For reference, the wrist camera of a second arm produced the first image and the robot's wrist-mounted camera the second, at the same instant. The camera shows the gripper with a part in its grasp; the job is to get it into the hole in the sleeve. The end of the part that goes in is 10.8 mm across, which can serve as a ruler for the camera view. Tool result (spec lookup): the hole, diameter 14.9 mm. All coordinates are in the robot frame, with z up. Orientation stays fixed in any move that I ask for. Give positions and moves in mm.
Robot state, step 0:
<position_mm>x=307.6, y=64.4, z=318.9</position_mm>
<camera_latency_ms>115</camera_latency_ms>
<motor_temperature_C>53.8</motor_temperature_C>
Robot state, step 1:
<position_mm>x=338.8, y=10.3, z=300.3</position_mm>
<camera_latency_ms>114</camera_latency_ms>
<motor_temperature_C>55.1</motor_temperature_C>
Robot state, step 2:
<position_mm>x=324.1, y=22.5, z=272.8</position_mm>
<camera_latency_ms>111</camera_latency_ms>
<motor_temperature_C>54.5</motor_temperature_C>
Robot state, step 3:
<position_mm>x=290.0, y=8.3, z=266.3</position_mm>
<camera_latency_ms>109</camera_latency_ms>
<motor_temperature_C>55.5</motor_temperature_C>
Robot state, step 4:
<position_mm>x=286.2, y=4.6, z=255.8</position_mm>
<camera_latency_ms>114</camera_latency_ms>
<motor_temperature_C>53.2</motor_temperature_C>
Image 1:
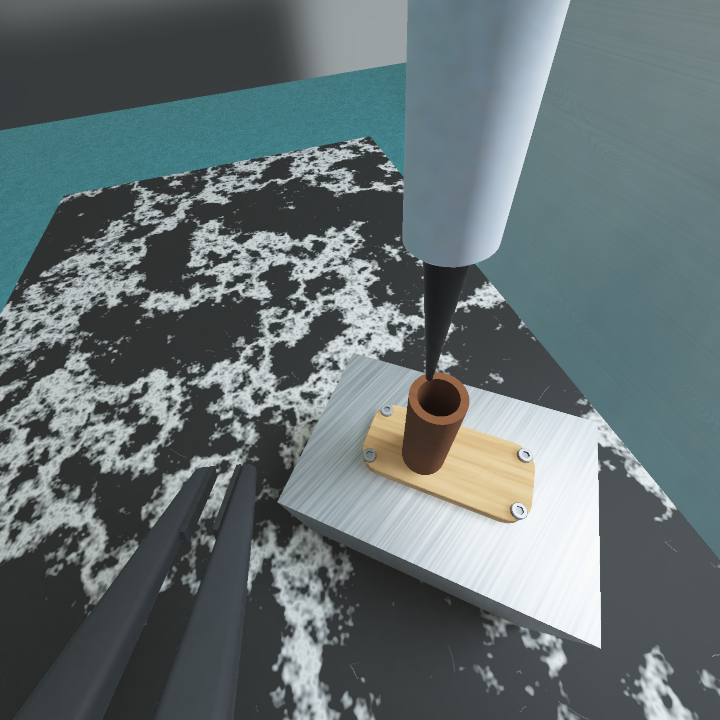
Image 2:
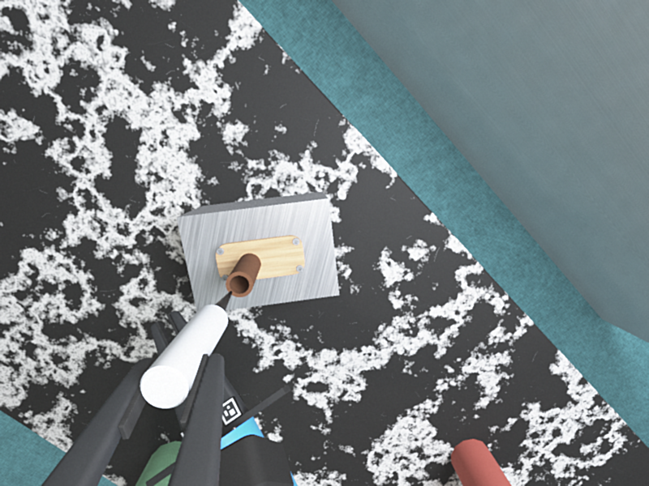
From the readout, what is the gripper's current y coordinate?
4.6
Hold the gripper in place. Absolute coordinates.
x=286.2, y=4.6, z=255.8
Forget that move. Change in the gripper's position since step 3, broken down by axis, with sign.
x=-3.8, y=-3.7, z=-10.5
